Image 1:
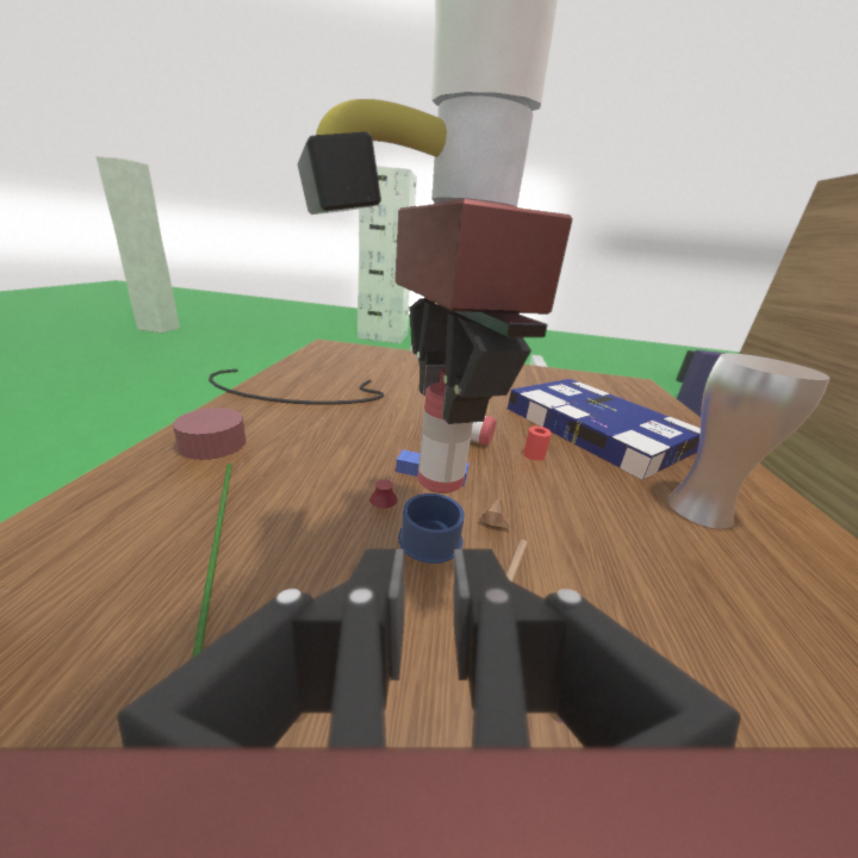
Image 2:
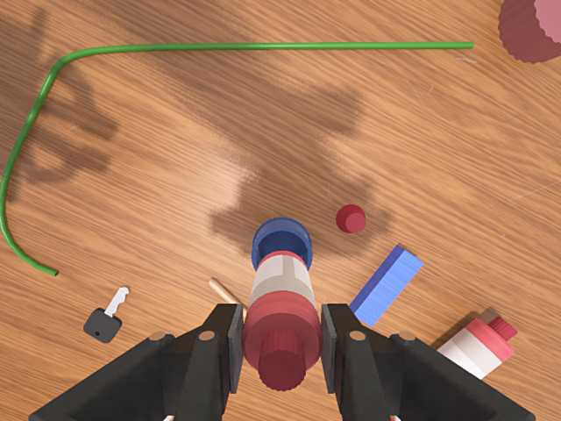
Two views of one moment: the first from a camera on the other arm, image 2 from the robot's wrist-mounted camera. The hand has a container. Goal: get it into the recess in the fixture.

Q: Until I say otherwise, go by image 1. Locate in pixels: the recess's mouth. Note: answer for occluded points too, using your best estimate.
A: (433, 511)

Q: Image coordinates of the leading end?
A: (440, 481)

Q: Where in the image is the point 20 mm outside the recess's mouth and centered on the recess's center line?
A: (436, 488)

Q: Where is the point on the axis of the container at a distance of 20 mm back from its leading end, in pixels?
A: (443, 456)

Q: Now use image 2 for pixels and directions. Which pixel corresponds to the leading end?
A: (282, 273)

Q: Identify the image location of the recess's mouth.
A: (281, 256)

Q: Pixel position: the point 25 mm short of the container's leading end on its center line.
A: (282, 292)

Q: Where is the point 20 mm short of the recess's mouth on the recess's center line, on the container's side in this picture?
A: (281, 267)

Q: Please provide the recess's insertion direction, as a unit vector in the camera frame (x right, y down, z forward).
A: [0.00, -0.21, 0.98]

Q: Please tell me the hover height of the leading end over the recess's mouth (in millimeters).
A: 25.5

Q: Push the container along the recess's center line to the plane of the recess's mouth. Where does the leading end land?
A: (282, 259)

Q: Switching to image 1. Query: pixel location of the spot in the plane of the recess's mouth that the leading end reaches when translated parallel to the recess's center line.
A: (436, 510)

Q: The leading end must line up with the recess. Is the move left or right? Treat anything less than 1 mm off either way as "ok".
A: Left

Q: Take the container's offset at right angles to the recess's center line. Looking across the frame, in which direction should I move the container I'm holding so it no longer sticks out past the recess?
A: To the left.

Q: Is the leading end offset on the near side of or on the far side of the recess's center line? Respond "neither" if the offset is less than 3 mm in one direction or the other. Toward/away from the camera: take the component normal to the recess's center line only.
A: neither
